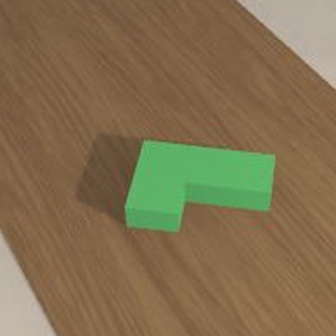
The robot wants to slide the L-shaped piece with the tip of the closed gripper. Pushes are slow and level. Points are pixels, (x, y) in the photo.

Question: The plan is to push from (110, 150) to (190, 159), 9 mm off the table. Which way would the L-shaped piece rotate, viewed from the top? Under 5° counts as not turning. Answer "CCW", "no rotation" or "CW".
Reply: CW
